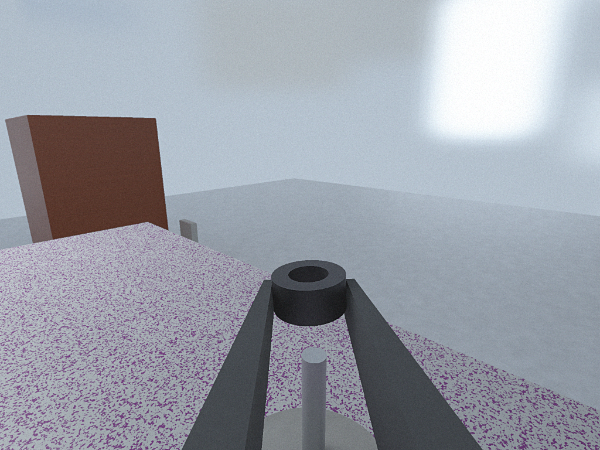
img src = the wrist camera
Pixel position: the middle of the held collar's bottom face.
[310, 306]
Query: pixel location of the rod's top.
[314, 355]
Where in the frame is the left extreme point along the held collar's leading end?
[274, 307]
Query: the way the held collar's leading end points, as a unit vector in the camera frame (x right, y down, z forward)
[0.05, 0.96, 0.27]
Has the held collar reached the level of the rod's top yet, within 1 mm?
no
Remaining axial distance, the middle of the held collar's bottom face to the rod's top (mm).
30.6 mm
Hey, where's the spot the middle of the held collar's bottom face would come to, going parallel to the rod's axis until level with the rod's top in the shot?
[309, 366]
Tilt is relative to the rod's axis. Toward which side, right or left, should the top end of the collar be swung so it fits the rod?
right
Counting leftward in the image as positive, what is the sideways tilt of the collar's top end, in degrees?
3°
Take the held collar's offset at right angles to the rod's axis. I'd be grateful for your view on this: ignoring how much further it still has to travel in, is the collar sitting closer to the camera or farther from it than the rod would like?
closer
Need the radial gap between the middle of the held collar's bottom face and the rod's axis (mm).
8.5
